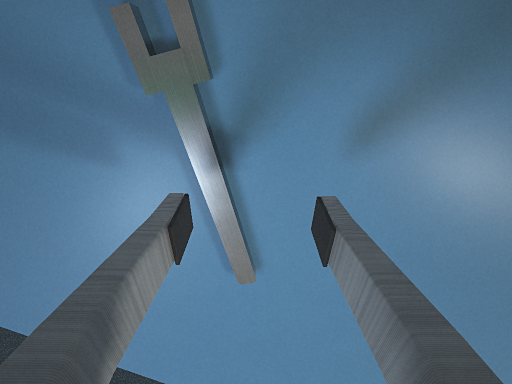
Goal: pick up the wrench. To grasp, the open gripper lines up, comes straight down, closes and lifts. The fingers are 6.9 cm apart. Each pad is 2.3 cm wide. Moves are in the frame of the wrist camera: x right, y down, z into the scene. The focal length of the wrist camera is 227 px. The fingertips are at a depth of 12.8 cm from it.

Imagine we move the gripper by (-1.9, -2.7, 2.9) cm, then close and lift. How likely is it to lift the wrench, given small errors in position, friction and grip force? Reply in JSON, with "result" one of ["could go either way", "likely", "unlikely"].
{"result": "likely"}

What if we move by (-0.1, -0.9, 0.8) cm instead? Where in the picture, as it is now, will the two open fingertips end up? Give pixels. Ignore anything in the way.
(193, 194) and (307, 196)
